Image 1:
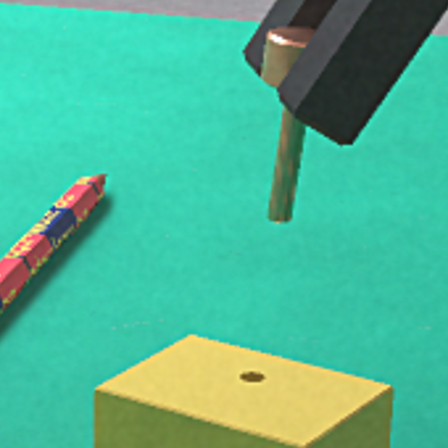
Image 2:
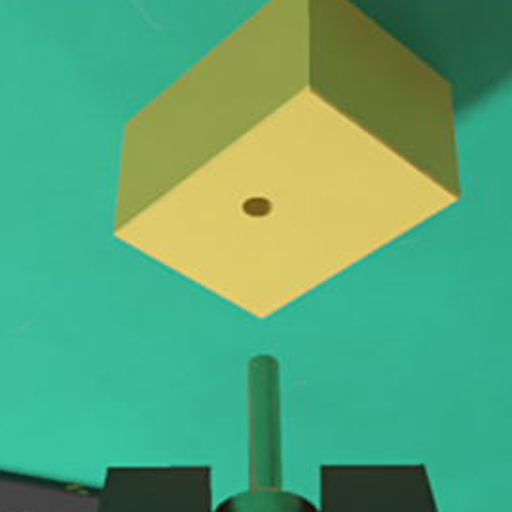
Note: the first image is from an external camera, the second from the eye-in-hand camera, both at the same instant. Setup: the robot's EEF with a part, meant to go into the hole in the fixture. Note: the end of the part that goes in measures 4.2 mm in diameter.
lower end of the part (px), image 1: (278, 219)
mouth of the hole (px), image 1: (252, 377)
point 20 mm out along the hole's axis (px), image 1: (257, 270)
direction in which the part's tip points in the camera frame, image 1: [-0.07, 0.91, 0.42]
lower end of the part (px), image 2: (263, 363)
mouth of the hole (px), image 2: (257, 207)
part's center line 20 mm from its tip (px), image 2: (265, 491)
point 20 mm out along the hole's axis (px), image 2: (255, 317)
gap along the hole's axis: 30 mm
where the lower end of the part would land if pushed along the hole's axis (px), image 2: (265, 193)
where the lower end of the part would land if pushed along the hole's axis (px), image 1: (271, 378)

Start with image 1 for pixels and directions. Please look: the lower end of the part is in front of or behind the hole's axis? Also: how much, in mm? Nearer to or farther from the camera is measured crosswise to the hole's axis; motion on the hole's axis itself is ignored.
0 mm

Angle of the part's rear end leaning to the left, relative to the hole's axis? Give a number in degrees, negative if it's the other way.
-6
